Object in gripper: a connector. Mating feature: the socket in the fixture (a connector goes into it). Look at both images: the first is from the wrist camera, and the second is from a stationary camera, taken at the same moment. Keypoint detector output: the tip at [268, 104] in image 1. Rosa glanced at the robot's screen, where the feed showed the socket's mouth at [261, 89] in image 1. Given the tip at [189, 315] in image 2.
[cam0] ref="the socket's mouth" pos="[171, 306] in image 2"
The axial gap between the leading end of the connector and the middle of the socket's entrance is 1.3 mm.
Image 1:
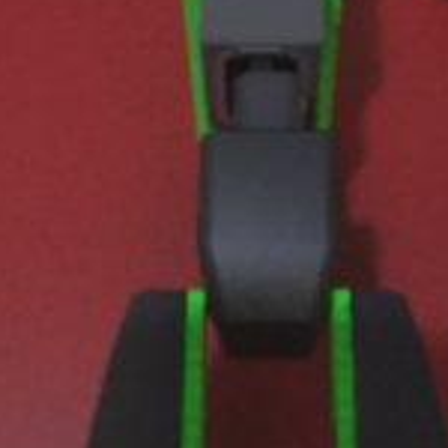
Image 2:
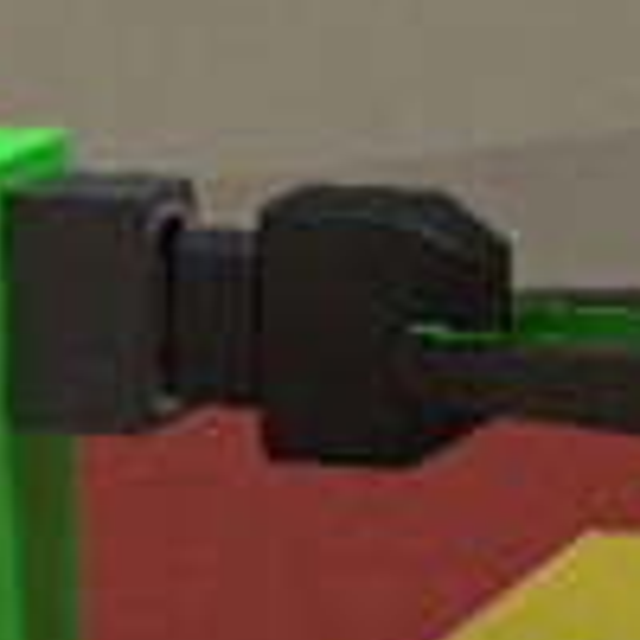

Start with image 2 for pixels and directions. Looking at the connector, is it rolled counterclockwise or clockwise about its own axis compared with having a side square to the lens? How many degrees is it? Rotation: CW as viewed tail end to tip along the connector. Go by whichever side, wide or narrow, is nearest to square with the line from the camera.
11 degrees counterclockwise

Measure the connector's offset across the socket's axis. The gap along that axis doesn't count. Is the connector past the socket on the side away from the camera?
Yes

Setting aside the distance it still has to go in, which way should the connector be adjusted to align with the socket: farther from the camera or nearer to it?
Nearer

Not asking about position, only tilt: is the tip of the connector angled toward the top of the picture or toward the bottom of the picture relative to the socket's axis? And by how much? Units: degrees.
0 degrees

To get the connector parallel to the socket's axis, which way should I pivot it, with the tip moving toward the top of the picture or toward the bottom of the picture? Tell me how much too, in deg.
0 degrees
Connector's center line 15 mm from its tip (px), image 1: [268, 236]
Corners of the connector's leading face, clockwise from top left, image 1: [233, 70], [303, 70], [300, 134], [237, 134]
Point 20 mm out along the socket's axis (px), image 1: [260, 268]
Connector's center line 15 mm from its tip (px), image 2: [366, 325]
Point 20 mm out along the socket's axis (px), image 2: [407, 319]
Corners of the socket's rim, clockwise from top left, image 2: [152, 223], [186, 208], [189, 387], [156, 405]
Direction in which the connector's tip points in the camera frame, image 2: [-0.91, 0.00, 0.41]
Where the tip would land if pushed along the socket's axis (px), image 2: [175, 315]
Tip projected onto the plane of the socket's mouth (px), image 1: [268, 93]

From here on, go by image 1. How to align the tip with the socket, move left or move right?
Left

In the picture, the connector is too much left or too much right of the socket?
Too much right
